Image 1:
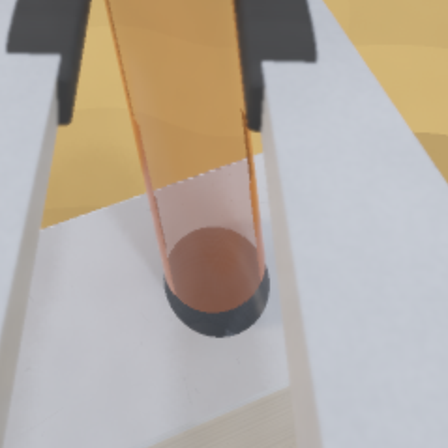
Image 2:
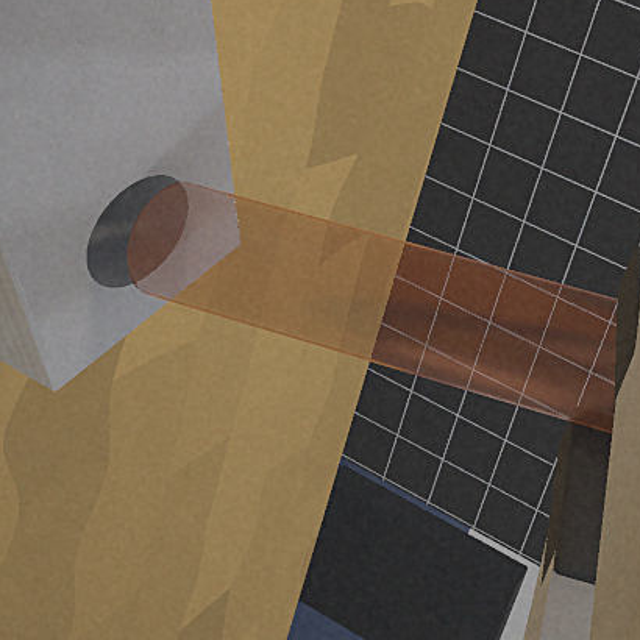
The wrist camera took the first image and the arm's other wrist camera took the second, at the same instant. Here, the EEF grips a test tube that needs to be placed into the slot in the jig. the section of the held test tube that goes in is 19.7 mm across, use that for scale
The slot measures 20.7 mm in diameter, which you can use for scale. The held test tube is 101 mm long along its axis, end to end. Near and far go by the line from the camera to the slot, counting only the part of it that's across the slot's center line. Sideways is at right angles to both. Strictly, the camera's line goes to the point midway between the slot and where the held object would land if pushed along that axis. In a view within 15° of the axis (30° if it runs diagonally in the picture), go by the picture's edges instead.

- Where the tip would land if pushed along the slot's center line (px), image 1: (213, 273)

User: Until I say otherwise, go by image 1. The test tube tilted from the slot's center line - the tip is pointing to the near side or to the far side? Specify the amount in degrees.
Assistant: 4 degrees to the near side

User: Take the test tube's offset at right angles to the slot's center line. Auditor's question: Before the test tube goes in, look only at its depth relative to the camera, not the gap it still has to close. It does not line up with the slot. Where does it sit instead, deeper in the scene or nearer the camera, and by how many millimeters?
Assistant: Deeper in the scene, 1.0 mm

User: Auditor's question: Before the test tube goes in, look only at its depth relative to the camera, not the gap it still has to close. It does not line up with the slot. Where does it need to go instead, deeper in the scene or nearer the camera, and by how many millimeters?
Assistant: Nearer the camera, 1.0 mm
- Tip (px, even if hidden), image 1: (214, 262)
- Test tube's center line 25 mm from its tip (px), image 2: (301, 275)
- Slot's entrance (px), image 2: (140, 231)
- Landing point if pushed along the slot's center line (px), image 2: (146, 226)

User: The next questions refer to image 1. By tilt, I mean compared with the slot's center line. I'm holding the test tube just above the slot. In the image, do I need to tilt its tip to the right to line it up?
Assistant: No

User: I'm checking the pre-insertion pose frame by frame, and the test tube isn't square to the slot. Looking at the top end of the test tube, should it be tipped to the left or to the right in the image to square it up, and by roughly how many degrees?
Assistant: To the right, about 9°
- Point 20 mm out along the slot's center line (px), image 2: (237, 281)
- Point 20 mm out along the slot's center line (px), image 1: (222, 228)
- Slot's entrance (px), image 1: (216, 279)

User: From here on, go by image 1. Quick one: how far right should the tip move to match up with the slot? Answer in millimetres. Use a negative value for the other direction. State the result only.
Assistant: 0.7

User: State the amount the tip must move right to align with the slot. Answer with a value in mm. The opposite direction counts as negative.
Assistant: 0.7
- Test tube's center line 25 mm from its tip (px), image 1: (201, 183)
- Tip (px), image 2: (166, 237)

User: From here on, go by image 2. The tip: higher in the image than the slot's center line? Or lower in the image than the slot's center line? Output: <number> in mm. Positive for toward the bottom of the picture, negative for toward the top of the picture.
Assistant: -1.1
